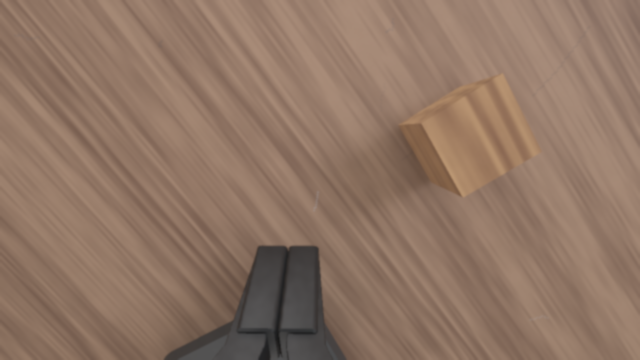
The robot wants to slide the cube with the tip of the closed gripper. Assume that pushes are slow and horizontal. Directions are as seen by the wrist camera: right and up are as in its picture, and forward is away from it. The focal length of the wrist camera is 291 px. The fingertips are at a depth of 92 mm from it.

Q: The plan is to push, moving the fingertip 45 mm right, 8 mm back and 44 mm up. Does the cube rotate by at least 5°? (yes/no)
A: yes

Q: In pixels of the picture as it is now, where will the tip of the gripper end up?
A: (441, 114)
